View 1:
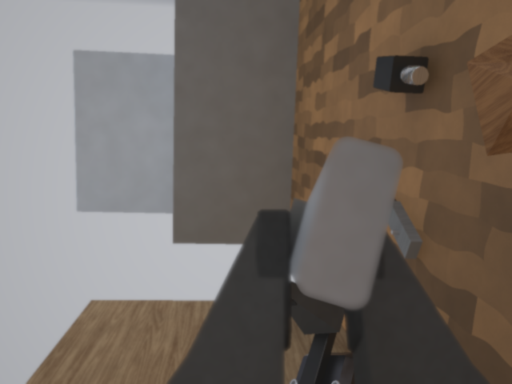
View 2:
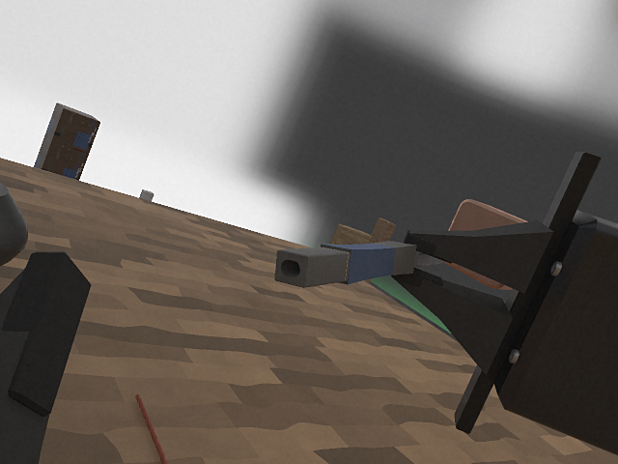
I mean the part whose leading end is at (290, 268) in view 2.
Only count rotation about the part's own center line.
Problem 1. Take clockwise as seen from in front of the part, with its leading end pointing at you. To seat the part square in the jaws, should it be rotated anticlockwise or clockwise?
clockwise
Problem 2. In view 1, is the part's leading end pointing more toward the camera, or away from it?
away
